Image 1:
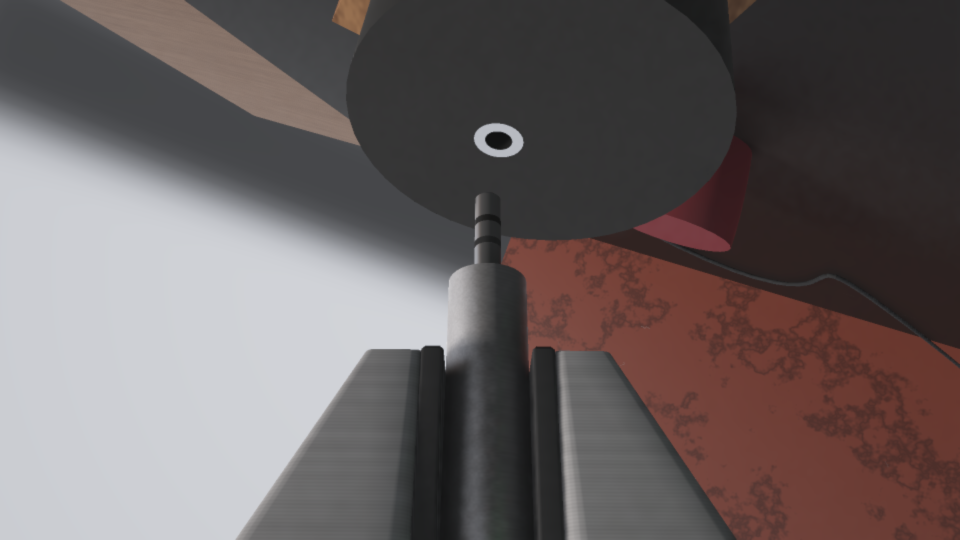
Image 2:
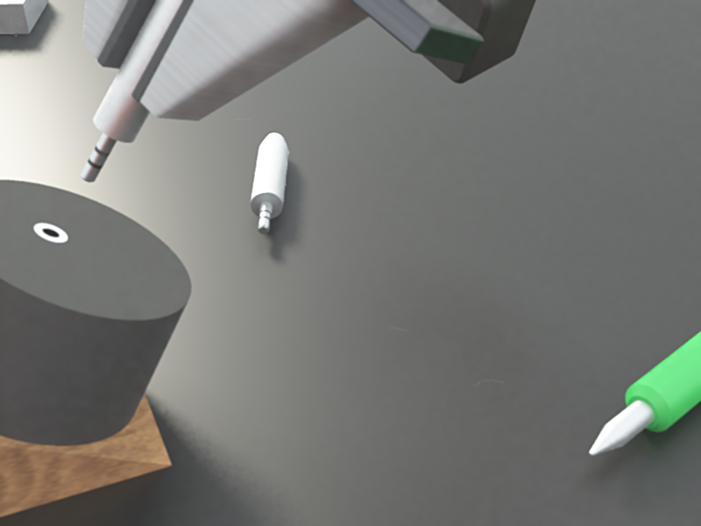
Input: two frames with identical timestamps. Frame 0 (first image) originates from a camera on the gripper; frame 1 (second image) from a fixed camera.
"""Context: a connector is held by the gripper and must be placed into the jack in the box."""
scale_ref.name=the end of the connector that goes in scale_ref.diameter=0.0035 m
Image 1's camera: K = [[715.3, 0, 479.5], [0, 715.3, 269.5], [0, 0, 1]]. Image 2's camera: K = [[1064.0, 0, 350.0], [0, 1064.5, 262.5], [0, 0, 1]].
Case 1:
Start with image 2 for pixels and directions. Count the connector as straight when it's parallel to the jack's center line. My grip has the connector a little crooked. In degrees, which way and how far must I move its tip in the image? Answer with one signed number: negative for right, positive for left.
-5°
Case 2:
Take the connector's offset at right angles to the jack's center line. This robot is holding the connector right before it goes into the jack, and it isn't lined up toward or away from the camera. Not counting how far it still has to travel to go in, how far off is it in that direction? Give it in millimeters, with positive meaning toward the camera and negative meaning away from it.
-3.2 mm
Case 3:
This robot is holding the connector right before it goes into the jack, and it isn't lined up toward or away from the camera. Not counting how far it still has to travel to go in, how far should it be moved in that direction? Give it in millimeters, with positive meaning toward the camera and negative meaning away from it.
+3.2 mm
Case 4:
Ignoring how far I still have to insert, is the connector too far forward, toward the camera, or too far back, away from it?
It's too far back.
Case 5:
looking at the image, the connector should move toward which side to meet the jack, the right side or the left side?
the left side
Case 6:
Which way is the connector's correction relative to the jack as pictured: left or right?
Left
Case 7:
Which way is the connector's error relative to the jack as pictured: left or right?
Right
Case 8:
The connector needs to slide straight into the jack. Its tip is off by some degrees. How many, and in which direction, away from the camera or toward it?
4 degrees, away from the camera.
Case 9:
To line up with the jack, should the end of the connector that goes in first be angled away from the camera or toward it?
toward
